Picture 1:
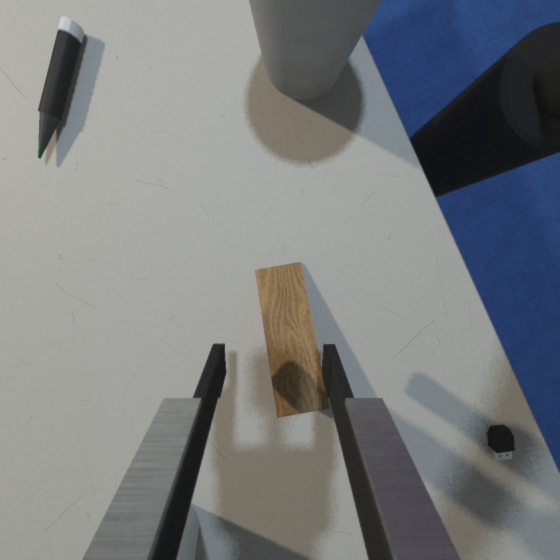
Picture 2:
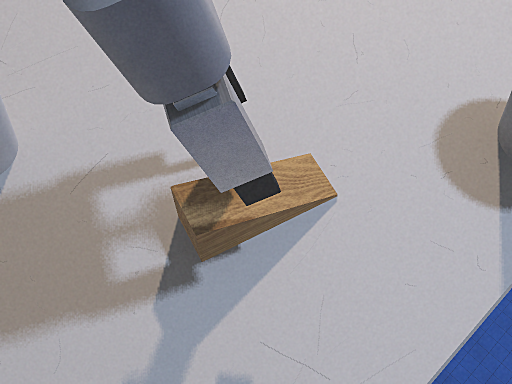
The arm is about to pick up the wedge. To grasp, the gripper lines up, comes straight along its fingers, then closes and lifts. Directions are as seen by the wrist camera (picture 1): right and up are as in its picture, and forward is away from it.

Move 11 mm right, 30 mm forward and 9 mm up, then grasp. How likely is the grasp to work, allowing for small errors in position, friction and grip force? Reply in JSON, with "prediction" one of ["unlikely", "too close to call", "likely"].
{"prediction": "too close to call"}

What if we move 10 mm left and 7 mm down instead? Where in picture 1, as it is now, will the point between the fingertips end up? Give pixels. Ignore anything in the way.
(257, 369)

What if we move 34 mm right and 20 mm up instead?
(328, 325)

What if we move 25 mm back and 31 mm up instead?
(273, 313)

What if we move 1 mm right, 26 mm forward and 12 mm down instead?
(275, 364)
